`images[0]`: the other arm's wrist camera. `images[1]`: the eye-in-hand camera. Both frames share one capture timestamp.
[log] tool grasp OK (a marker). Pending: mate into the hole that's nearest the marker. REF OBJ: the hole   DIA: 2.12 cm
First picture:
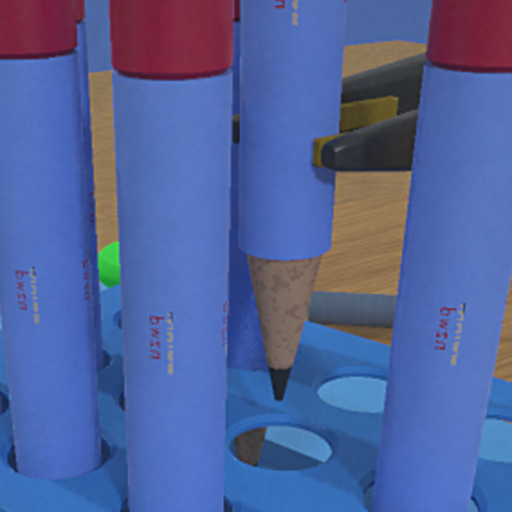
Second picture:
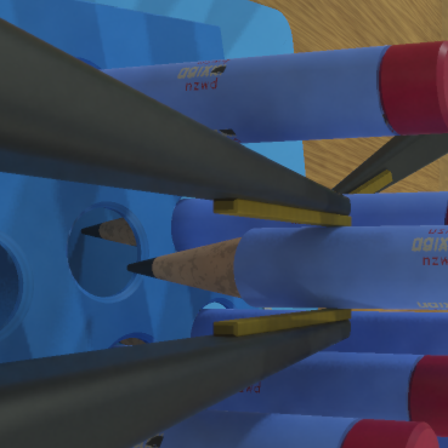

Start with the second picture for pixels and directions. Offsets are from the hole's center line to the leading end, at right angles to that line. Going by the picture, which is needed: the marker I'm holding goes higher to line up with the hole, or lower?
higher
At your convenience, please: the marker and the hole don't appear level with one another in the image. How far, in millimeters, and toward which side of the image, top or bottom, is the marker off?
Toward the bottom, 3.6 mm
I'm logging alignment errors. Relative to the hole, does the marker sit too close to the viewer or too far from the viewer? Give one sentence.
It sits too close to the viewer.
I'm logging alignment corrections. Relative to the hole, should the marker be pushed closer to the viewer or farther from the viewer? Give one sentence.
It should be pushed farther from the viewer.
